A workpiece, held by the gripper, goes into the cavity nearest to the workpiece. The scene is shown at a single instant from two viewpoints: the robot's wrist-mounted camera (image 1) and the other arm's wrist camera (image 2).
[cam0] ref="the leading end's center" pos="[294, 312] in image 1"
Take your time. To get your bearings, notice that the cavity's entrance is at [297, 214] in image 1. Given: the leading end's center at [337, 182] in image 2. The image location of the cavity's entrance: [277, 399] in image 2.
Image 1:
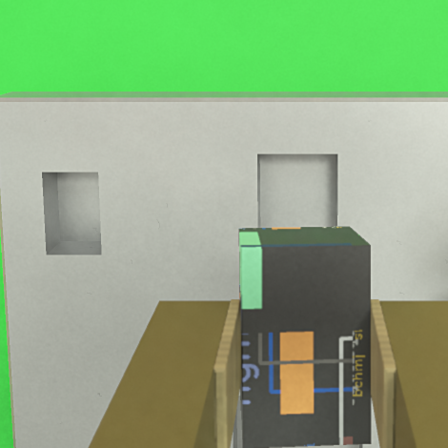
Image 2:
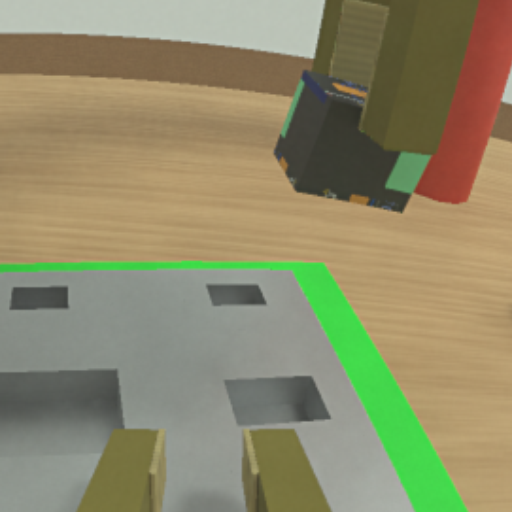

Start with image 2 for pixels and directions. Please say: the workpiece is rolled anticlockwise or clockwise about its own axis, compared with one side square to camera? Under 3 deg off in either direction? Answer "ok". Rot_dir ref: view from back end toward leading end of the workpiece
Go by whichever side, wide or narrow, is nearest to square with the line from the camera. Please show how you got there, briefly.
Across its leading end, its midline runs from [283, 171] to [386, 193]
Square to the camera, that would run from [282, 158] to [392, 207]
So it's rolled about 31° anticlockwise
=> anticlockwise
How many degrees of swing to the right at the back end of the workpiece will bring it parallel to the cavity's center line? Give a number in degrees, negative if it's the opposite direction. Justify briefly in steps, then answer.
Leading end at [337, 182]
10 mm back along its center line: [353, 147]
If it were straight, that would be at [347, 144]
The difference has a component of 6.5 px to the right
At about 4.27 px/mm, that's 6.5 / 4.27 = 1.5 mm
Its back end leans asin(1.5 / 10) = 9° that way, so its leading end points to the left
=> -9
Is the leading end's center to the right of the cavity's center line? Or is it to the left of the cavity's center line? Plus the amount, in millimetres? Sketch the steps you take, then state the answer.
Leading end at [337, 182], cavity at [277, 399]
Gap along the axis ≈ 73.7 mm
Pushed straight in, it lands at [278, 399]
Its miss has a component of 1.5 px to the right
Scale that way ≈ 3.19 px/mm
Offset = 1.5 / 3.19 = 0.5 mm
=> 0.5 mm right
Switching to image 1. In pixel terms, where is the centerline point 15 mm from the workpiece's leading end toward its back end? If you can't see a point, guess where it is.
[302, 334]
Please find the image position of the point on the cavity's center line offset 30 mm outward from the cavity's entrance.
[296, 246]
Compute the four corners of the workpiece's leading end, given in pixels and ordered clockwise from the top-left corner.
[238, 228], [349, 226], [349, 396], [240, 399]
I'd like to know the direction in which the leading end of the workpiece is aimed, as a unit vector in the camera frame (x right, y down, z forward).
[-0.09, -0.05, 1.00]
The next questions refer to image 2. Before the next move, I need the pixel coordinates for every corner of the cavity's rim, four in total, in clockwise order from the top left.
[223, 379], [311, 375], [331, 419], [237, 426]
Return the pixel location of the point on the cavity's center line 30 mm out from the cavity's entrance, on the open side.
[298, 324]
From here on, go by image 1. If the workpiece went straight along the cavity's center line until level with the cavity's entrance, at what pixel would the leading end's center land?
[298, 212]
